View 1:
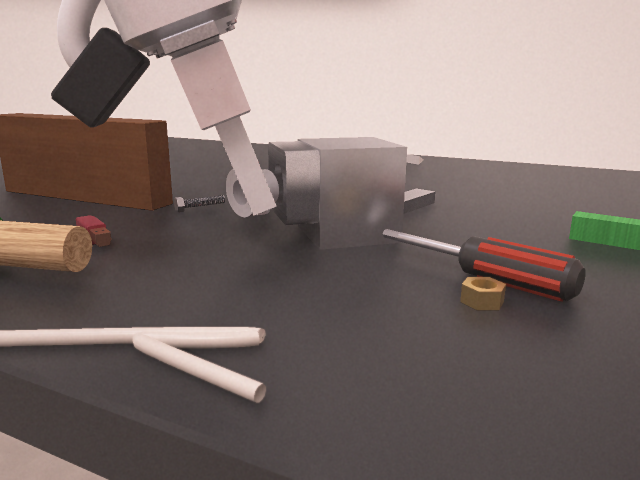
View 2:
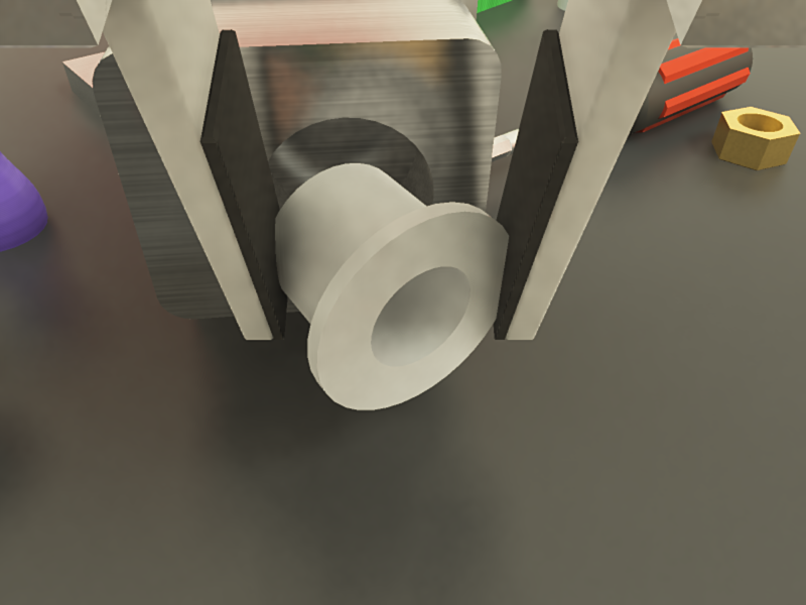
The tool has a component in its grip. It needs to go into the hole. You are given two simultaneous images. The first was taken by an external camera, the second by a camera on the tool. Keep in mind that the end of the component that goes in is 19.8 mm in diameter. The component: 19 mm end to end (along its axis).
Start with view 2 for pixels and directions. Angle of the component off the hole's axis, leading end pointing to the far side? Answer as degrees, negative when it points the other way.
-3
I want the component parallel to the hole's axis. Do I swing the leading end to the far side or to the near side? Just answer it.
Far side
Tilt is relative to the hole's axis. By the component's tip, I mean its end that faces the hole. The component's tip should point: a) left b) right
b
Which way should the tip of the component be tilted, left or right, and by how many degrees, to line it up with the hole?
Right, 28 degrees
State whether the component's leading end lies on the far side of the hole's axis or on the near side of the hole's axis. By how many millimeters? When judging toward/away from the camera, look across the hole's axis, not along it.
Far side, 1.3 mm
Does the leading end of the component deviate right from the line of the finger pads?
No
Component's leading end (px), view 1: [267, 186]
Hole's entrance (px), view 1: [278, 184]
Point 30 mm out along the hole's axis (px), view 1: [224, 187]
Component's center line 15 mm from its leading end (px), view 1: [245, 191]
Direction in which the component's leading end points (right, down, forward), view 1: [0.72, -0.23, 0.66]
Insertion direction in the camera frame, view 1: [0.96, -0.08, 0.27]
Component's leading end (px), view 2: [337, 234]
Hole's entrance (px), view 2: [347, 200]
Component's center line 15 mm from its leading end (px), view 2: [404, 300]
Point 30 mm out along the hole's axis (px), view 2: [366, 361]
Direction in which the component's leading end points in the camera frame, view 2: [-0.56, -0.57, 0.61]
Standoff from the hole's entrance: 5.9 mm
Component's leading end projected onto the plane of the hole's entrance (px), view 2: [335, 209]
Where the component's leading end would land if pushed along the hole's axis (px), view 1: [278, 186]
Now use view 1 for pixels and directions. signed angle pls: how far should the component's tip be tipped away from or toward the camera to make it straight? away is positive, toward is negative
-27°
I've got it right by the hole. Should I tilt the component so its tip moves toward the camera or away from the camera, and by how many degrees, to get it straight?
Tip toward the camera, 27°
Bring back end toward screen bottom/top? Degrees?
Toward screen top, 7°
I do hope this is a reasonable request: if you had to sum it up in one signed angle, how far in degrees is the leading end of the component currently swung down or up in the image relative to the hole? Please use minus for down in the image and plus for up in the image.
+7°
